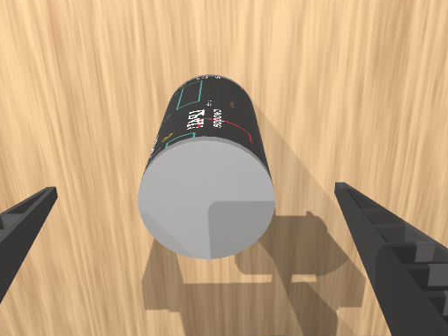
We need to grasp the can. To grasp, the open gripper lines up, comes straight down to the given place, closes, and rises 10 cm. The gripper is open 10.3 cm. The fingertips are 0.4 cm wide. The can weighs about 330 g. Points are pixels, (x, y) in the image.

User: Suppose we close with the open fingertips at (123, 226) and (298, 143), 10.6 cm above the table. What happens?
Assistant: It's held firmly, and lifts cleanly.
